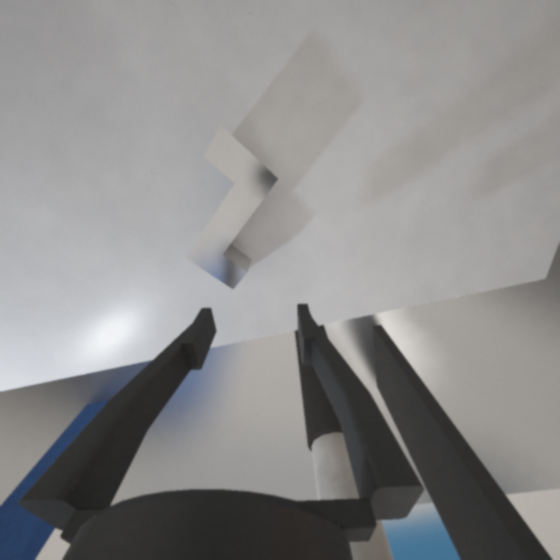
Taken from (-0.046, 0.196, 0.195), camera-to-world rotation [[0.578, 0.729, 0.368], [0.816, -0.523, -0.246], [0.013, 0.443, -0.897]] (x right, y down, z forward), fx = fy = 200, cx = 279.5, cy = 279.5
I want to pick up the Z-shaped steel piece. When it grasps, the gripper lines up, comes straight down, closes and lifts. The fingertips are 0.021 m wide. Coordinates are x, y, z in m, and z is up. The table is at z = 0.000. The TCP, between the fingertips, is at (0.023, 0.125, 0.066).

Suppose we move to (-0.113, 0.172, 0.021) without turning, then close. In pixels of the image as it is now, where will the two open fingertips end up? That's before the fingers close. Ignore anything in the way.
(145, 118) and (241, 113)

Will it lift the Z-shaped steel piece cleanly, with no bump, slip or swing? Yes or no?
No

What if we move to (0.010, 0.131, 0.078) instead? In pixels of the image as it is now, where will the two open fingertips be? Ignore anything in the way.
(203, 315) and (296, 311)

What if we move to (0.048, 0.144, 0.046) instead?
(255, 314) and (327, 311)

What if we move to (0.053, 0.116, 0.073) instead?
(229, 353) and (309, 350)

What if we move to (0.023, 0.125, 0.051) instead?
(219, 309) and (295, 306)
